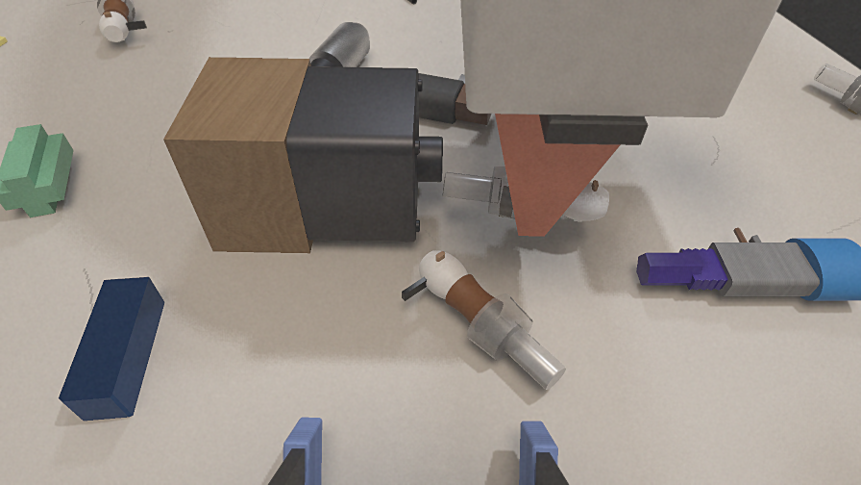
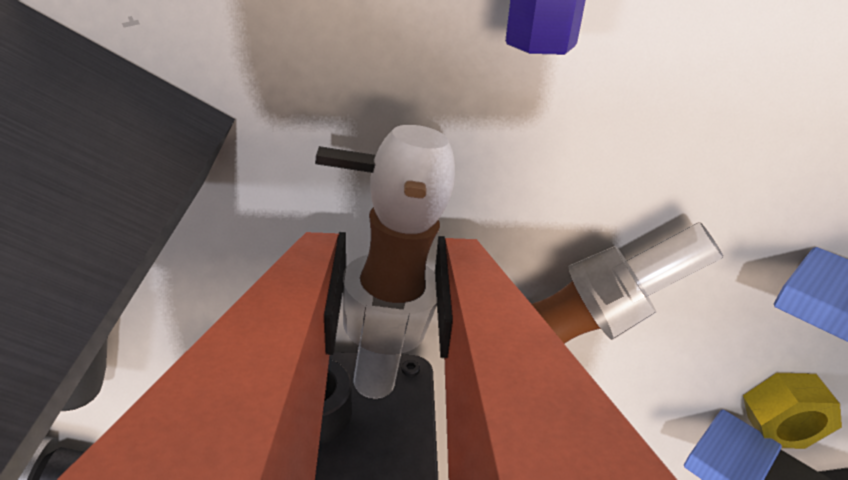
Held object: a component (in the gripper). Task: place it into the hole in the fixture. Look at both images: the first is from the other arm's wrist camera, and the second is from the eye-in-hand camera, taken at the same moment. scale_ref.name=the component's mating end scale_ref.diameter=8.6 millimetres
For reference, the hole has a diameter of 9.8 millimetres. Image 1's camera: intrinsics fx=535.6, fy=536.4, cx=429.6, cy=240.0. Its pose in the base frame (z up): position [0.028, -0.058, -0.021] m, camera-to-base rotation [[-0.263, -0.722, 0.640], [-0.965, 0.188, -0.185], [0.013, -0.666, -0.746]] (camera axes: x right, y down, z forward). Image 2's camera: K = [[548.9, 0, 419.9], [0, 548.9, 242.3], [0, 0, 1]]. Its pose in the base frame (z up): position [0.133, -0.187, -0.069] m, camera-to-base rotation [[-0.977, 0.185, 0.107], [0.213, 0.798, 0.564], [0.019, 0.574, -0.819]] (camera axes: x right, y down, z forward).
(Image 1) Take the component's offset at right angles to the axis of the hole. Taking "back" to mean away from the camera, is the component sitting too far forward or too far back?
too far forward
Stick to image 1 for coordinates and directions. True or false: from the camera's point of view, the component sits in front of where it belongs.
True
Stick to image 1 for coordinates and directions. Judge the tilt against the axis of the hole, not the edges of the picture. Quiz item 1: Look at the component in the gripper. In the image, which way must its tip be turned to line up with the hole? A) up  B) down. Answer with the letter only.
B
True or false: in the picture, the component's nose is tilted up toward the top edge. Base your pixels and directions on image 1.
True
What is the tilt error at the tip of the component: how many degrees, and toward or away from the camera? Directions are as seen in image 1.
4° away from the camera
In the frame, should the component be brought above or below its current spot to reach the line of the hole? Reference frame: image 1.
Above
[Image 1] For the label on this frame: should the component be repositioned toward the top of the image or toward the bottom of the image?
Top
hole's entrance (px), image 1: (442, 159)
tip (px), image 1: (444, 184)
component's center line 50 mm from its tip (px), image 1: (588, 201)
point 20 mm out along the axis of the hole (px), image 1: (497, 160)
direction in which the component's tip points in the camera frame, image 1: [-0.99, -0.13, 0.05]
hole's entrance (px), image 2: (312, 384)
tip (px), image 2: (373, 383)
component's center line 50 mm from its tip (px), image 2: (414, 168)
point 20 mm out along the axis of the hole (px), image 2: (306, 313)
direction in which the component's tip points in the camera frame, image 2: [-0.18, 0.83, 0.53]
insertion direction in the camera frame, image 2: [-0.06, 0.82, 0.57]
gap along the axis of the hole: 0.6 mm
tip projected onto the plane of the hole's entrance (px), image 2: (373, 385)
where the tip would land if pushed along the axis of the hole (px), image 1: (442, 184)
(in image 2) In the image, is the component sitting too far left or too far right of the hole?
Right
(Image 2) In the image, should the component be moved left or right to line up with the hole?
Left
